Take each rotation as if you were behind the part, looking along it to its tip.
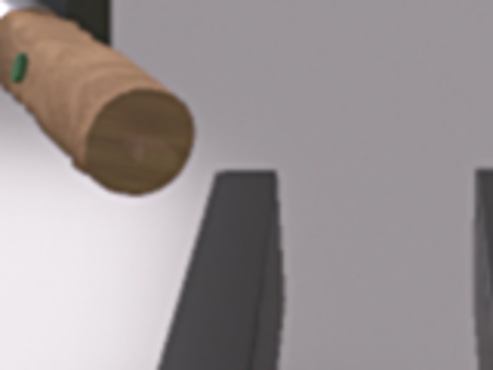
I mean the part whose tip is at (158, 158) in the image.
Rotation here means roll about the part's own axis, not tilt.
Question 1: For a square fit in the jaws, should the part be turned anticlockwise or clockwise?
clockwise

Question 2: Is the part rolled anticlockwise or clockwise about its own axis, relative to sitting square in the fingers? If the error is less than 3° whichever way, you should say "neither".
anticlockwise
